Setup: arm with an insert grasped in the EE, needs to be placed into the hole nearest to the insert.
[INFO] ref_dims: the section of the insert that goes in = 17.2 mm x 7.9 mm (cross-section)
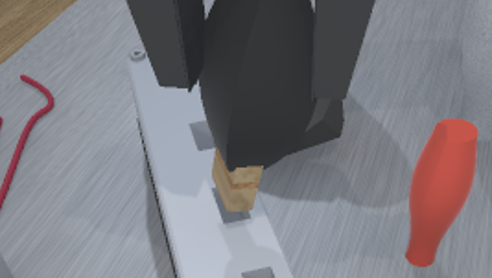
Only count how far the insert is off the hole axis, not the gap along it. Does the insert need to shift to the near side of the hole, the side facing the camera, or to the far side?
far
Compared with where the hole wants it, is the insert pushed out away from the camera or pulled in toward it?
Pulled in
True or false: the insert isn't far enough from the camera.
True
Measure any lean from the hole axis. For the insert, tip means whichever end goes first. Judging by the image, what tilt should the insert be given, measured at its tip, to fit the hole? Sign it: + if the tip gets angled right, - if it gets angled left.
13°
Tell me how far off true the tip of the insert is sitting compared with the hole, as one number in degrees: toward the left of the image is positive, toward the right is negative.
13°
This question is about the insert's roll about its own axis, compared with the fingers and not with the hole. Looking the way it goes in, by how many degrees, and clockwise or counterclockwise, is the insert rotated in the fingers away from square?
It's rotated 32° counterclockwise away from square.
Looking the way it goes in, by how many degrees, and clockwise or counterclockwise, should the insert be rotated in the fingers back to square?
It should be rotated 32° clockwise back to square.
